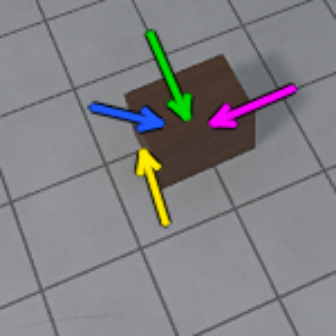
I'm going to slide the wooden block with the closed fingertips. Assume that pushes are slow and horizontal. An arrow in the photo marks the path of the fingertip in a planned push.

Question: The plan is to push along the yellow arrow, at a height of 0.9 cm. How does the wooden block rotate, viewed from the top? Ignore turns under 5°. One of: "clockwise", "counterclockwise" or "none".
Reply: clockwise
